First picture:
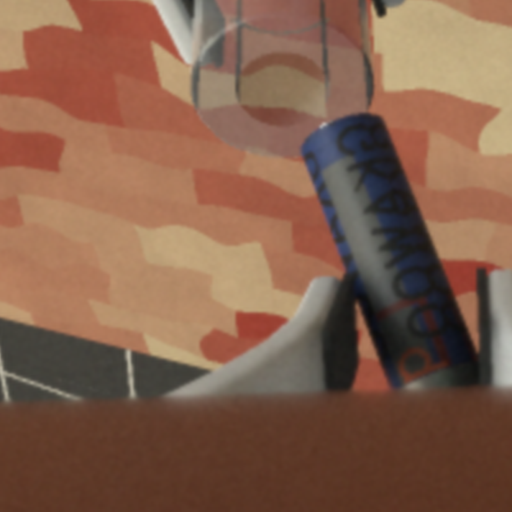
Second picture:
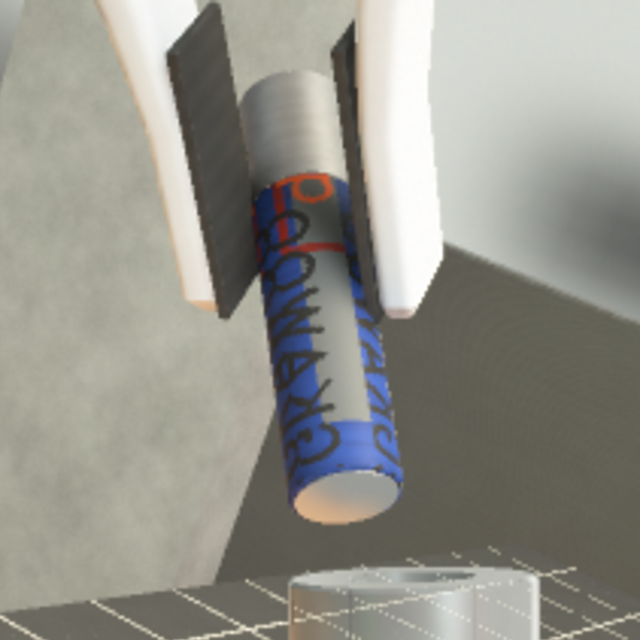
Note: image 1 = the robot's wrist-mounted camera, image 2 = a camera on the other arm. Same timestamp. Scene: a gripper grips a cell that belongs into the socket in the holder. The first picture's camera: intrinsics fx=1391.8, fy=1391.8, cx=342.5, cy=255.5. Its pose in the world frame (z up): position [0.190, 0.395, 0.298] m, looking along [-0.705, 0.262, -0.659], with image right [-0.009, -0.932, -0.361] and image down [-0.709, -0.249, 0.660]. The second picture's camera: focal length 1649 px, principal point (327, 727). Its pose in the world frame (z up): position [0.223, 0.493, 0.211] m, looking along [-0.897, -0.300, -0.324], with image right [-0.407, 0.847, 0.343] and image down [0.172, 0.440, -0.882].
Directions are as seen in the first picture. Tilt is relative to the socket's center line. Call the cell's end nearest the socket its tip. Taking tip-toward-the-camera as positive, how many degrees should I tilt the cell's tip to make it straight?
-26 degrees

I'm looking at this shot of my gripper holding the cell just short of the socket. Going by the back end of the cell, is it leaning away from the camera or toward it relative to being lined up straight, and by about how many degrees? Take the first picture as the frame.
Away from the camera, 26°

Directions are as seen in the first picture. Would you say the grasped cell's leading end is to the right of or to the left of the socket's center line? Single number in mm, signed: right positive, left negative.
+6.8

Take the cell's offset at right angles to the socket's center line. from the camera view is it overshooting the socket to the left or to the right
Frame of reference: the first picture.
to the right

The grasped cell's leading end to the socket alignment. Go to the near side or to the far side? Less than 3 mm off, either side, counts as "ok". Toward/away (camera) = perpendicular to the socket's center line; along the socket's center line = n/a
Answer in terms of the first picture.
ok

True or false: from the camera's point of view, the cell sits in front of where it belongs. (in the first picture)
False

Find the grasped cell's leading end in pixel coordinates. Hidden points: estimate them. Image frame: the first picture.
(341, 134)

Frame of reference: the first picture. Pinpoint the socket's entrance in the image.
(282, 90)

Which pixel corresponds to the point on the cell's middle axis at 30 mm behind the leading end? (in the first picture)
(432, 368)

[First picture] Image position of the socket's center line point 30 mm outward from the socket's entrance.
(286, 268)

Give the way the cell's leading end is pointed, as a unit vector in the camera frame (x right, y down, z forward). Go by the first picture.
[-0.33, -0.89, 0.31]

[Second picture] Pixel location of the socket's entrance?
(412, 576)

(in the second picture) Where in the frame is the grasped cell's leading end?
(346, 498)

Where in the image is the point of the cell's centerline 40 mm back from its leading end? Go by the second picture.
(295, 137)

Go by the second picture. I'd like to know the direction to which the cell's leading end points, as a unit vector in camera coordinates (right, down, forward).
[0.12, 0.93, -0.34]

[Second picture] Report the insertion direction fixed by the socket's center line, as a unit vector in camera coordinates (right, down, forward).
[0.02, 0.98, 0.18]

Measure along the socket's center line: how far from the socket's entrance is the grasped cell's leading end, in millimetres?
6.8 mm

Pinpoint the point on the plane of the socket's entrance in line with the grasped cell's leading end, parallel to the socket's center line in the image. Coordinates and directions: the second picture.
(348, 574)

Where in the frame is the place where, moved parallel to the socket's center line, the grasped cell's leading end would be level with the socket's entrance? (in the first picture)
(339, 97)
